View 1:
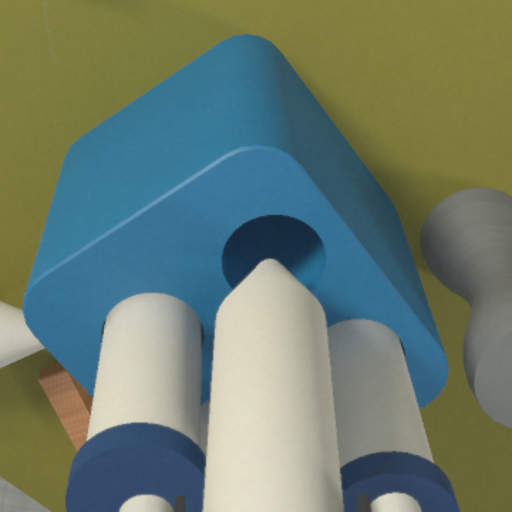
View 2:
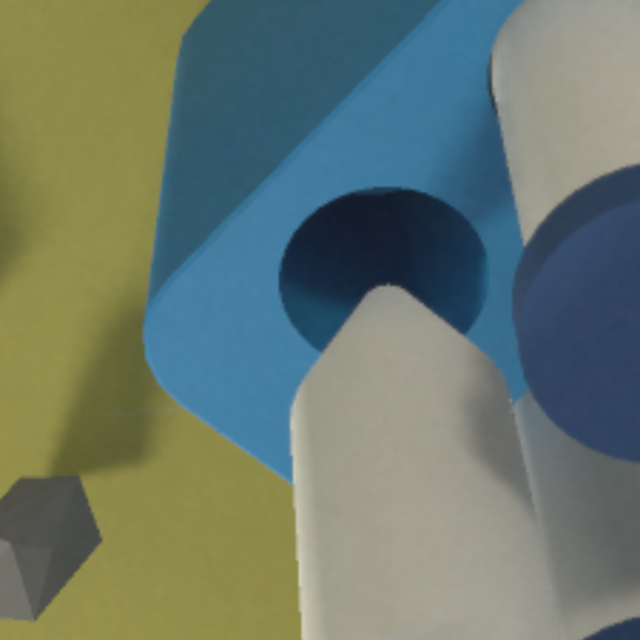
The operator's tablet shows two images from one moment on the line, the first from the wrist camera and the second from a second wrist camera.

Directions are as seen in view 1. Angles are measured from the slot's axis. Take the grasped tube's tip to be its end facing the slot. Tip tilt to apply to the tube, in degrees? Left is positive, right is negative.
+3°

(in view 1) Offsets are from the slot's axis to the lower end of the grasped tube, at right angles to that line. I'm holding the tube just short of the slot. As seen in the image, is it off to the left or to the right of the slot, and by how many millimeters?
To the left, 1.0 mm

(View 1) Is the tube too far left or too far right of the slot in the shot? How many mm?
Left, 1.0 mm

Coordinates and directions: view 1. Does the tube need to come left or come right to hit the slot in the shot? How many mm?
Right, 1.0 mm
